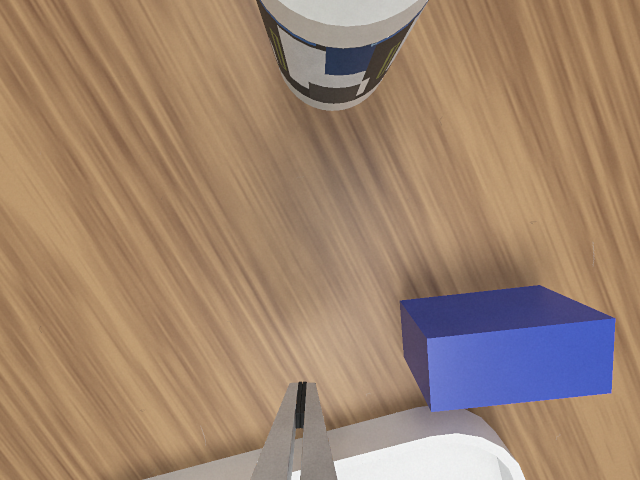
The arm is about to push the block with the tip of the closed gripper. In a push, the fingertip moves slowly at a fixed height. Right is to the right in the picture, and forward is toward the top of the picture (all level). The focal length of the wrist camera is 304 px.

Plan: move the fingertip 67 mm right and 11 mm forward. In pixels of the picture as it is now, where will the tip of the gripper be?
(435, 368)

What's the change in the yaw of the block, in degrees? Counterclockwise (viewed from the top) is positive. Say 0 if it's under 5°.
0
